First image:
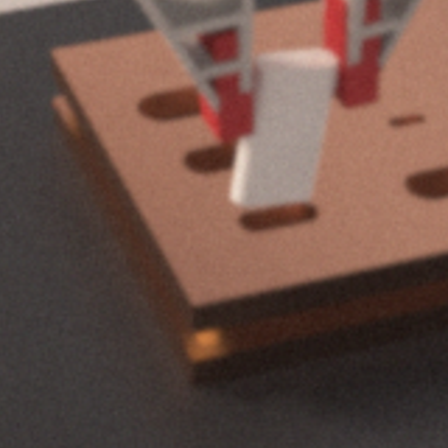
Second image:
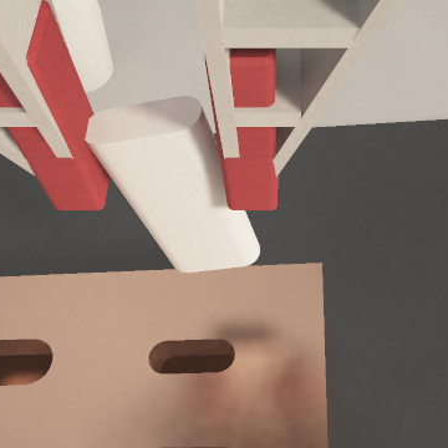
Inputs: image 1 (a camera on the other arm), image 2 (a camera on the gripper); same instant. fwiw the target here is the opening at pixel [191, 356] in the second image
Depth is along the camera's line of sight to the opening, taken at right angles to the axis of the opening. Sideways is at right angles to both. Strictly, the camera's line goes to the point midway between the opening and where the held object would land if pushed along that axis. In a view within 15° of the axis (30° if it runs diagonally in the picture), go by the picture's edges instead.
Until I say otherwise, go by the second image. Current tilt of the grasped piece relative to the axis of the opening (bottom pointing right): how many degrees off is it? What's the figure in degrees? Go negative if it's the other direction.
6
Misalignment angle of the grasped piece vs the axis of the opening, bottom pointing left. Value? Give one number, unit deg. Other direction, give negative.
-6
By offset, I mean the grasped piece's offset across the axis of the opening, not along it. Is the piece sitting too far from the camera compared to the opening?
Yes
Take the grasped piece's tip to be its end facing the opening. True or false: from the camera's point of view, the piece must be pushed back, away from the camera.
False
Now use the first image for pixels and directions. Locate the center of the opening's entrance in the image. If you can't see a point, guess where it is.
(279, 216)
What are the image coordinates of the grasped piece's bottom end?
(271, 195)
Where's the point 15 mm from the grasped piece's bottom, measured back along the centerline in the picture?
(284, 126)
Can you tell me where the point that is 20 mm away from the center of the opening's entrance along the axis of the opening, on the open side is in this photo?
(283, 133)
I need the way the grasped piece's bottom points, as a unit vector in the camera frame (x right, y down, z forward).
[-0.05, 0.85, 0.52]
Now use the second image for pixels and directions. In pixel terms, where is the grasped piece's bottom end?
(216, 255)
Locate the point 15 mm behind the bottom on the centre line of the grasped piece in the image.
(183, 196)
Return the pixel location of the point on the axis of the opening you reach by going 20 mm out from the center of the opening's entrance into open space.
(160, 304)
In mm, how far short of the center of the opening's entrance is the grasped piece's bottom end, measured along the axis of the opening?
15 mm
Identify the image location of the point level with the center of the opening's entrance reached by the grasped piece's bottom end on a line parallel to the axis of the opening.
(231, 300)
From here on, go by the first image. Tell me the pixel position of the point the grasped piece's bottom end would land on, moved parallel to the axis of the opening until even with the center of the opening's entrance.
(268, 260)
